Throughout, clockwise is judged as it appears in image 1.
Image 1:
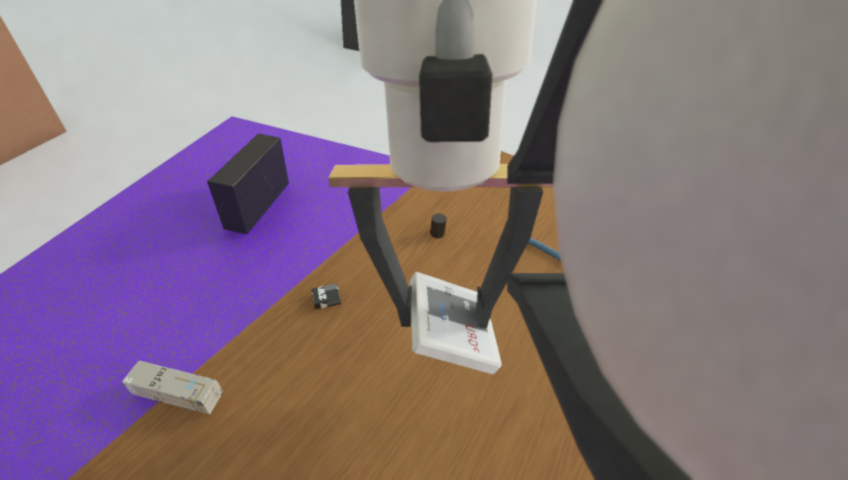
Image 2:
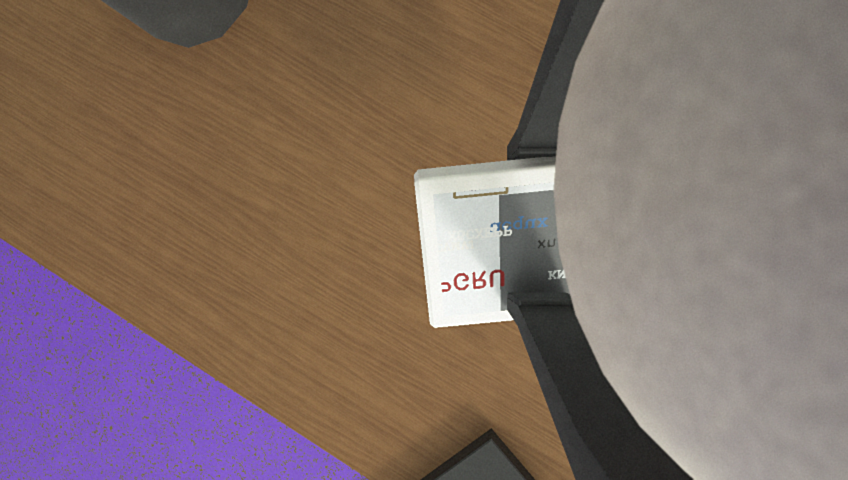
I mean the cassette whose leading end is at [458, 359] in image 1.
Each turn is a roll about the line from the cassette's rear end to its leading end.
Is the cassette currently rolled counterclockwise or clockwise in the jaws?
Clockwise
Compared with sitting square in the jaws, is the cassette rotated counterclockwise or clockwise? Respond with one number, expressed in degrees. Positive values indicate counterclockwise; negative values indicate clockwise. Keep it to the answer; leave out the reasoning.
-27
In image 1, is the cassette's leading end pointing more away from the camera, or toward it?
Toward
